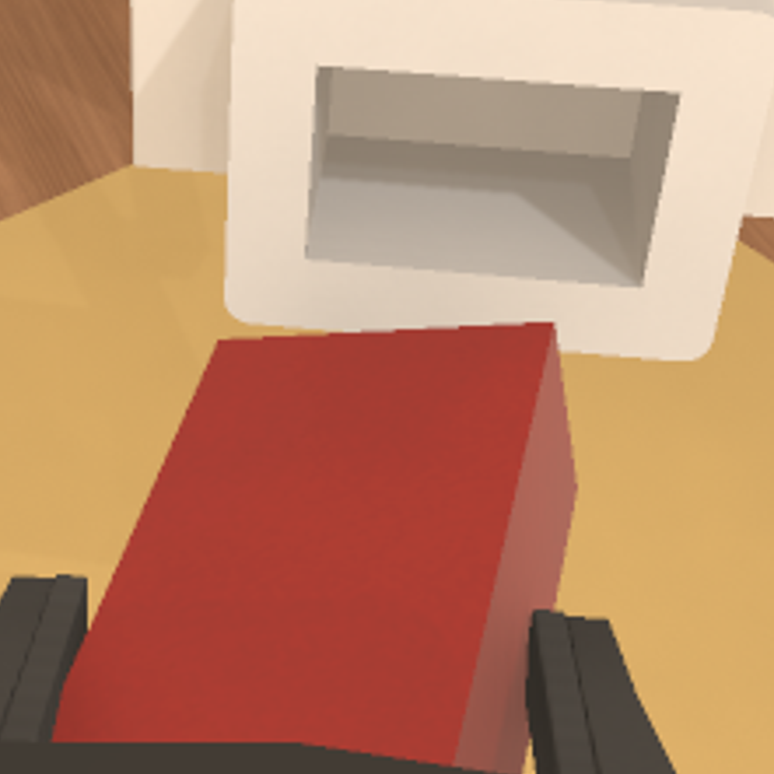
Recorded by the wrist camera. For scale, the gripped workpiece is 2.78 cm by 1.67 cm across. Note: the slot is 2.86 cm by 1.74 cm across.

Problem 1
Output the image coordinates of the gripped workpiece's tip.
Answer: x=399, y=411

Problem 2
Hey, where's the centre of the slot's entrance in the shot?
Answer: x=484, y=180

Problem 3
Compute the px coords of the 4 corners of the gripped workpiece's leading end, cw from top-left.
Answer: x=219, y=336, x=555, y=318, x=578, y=486, x=263, y=493

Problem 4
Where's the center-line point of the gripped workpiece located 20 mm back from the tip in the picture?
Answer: x=349, y=570

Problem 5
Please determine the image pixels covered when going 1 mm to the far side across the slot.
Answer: 11.2

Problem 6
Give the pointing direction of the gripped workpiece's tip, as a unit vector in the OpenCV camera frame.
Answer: [0.26, -0.68, 0.68]

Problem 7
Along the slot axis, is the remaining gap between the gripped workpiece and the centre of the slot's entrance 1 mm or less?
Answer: No

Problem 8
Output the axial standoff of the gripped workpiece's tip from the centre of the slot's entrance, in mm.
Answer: 11.1 mm

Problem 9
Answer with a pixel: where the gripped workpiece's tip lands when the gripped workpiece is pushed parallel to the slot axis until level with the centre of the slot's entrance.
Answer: x=406, y=340

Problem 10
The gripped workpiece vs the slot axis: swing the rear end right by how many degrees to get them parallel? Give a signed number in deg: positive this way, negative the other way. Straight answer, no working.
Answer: 8

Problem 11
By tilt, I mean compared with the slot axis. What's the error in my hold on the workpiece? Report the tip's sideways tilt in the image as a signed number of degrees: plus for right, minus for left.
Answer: 8°

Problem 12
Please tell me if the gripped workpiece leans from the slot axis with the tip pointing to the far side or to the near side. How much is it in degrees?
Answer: Near side, 4 degrees

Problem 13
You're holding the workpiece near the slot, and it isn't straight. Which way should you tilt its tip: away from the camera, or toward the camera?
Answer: away

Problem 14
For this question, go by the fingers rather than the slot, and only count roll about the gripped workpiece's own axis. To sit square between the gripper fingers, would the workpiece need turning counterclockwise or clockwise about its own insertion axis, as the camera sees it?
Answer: Clockwise

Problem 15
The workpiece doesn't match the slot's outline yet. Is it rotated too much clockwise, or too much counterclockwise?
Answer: It's rotated too much counterclockwise.

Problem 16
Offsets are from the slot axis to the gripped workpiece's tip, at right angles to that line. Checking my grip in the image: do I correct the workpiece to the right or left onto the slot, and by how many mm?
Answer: Right, 5.6 mm

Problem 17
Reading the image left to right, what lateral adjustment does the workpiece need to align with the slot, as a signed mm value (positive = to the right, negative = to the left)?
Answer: +5.6 mm

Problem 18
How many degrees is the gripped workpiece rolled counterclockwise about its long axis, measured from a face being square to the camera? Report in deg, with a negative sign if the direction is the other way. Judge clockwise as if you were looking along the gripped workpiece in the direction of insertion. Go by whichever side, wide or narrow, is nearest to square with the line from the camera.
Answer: 24

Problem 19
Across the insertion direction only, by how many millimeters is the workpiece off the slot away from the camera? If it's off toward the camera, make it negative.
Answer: +15.7 mm

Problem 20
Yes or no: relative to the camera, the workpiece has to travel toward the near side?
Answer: Yes
